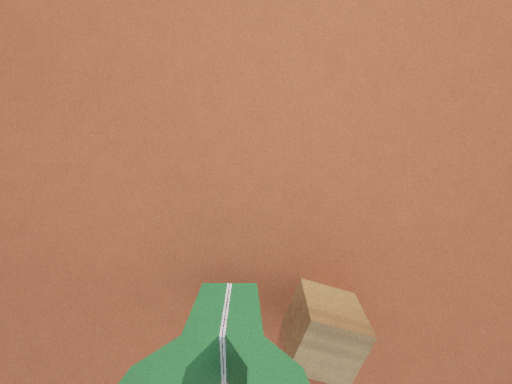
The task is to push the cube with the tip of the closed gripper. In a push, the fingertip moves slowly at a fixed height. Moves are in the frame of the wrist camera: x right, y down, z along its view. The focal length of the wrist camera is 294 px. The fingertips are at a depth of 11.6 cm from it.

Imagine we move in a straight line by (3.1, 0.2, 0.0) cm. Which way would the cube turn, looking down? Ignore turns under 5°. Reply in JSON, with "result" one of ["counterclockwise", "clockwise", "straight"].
{"result": "clockwise"}
